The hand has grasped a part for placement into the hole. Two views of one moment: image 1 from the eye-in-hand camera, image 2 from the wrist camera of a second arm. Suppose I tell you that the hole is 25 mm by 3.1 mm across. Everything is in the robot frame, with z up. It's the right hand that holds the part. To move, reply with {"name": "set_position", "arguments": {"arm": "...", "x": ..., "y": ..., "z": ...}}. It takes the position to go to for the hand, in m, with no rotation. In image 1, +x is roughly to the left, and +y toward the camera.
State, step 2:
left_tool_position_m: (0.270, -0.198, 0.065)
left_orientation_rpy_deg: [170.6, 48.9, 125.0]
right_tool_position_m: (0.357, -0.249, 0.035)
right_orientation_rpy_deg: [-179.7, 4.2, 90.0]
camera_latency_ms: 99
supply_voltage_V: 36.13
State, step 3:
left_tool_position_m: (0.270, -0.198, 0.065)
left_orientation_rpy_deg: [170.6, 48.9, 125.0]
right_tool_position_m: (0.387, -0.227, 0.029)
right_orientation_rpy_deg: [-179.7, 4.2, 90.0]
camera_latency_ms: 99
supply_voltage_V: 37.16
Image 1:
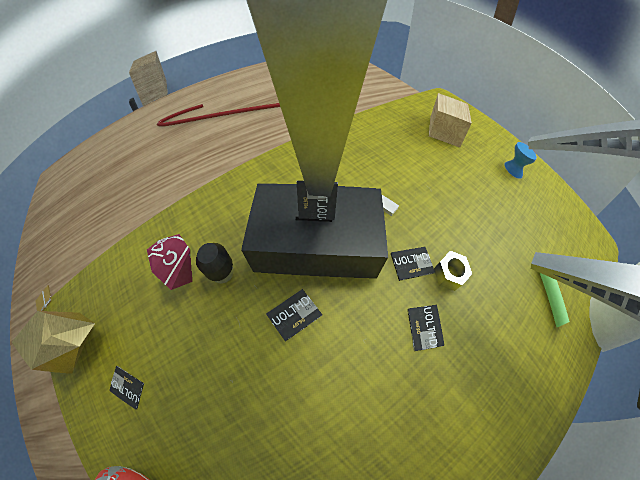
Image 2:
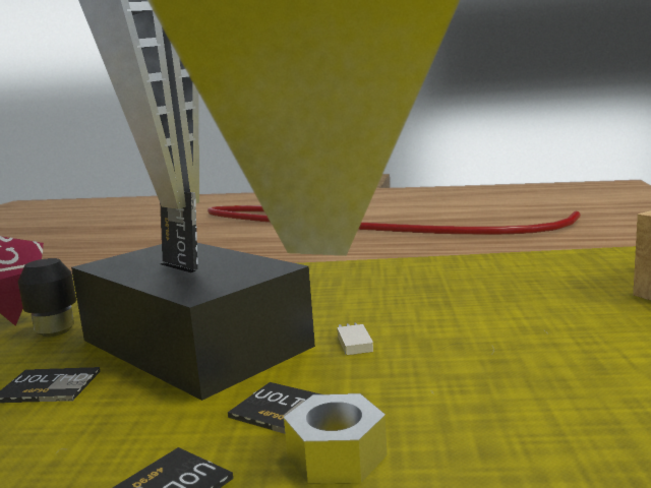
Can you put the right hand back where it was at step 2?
{"name": "set_position", "arguments": {"arm": "right", "x": 0.357, "y": -0.249, "z": 0.035}}
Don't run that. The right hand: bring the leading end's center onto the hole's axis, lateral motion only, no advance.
{"name": "set_position", "arguments": {"arm": "right", "x": 0.389, "y": -0.227, "z": 0.029}}
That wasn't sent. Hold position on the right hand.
{"name": "set_position", "arguments": {"arm": "right", "x": 0.387, "y": -0.227, "z": 0.029}}
